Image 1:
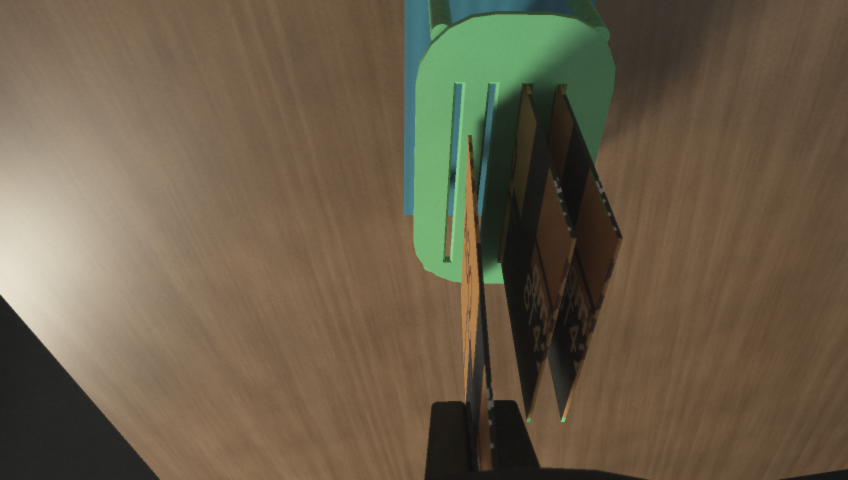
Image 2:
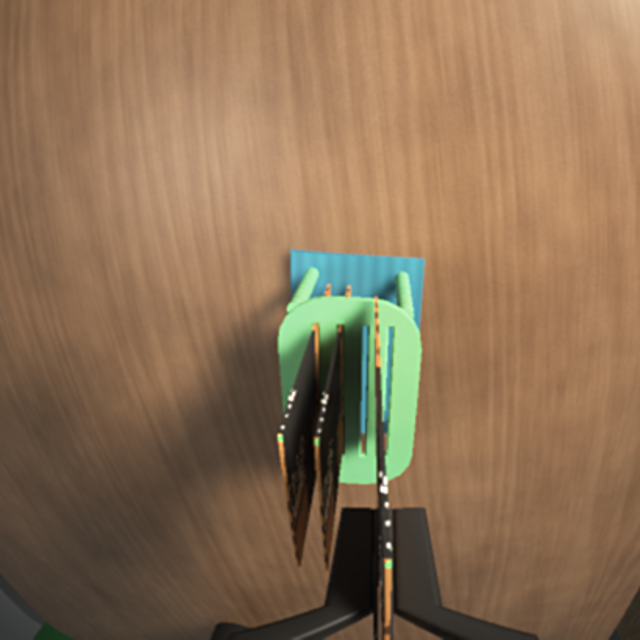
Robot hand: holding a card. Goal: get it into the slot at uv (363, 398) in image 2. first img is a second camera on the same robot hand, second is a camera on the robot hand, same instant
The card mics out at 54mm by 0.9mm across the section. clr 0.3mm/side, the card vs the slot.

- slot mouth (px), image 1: (483, 183)
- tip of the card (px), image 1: (465, 222)
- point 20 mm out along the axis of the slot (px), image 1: (491, 235)
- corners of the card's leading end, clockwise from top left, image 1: (467, 139), (471, 139), (464, 290), (460, 290)
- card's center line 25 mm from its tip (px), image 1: (469, 292)
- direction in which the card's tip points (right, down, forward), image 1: [0.02, -0.66, 0.75]
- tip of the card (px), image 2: (376, 374)
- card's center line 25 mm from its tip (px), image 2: (377, 424)
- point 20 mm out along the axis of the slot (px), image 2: (360, 437)
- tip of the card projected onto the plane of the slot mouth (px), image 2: (376, 371)
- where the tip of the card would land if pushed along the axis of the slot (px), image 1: (465, 217)
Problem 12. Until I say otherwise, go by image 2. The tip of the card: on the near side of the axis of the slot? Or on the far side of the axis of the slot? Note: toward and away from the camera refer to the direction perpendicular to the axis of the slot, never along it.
near side
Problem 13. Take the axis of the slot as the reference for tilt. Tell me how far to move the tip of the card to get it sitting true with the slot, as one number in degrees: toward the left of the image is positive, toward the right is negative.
-2°
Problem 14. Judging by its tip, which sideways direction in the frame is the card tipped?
Left
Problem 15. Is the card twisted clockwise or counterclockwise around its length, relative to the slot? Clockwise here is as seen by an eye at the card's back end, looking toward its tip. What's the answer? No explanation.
counterclockwise
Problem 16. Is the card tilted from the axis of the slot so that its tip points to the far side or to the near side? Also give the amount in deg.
0°
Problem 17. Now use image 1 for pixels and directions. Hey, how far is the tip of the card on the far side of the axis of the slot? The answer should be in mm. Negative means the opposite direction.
10.4
